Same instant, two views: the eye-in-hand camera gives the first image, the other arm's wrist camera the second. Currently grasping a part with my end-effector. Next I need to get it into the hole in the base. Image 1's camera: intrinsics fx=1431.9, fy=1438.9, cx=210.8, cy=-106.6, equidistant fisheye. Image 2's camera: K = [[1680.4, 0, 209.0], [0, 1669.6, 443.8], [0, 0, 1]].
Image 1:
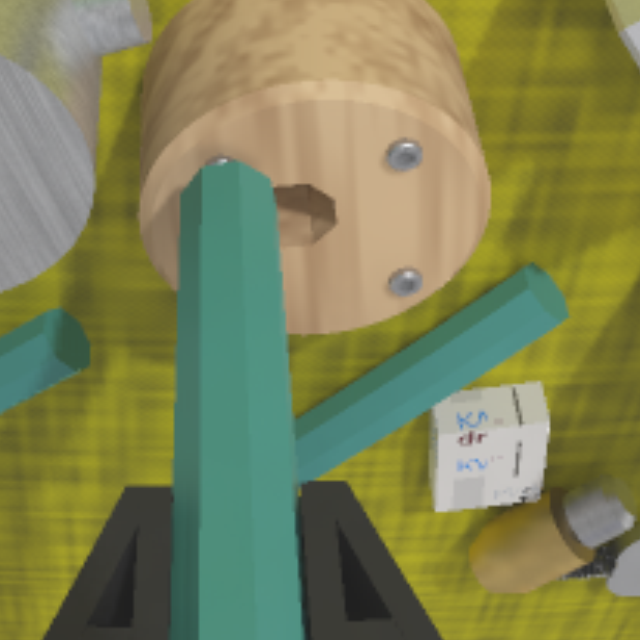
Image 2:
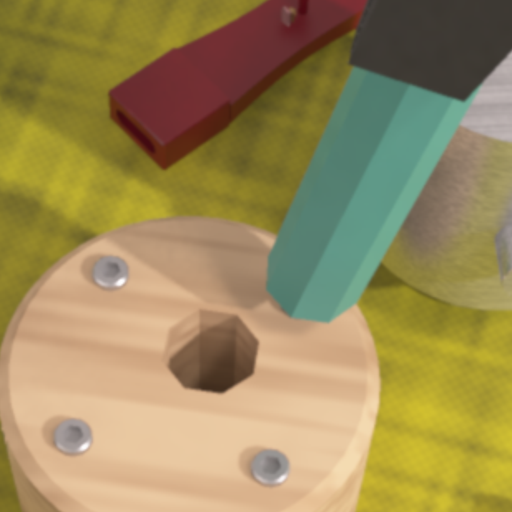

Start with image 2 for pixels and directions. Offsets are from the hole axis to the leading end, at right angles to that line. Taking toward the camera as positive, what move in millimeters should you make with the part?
7.5 mm
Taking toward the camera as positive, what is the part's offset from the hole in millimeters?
-7.5 mm
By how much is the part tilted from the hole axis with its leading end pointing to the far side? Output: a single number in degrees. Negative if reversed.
1.0
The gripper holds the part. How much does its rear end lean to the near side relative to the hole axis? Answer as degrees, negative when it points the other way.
1.0
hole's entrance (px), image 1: (292, 216)
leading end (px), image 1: (229, 201)
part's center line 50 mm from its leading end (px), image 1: (235, 450)
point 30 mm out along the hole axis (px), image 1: (306, 373)
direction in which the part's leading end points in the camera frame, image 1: [0.00, -0.36, 0.93]
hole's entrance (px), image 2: (210, 351)
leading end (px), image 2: (311, 280)
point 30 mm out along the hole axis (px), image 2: (213, 233)
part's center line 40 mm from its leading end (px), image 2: (398, 111)
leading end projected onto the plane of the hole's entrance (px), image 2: (308, 311)
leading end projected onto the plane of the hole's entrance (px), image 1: (227, 160)
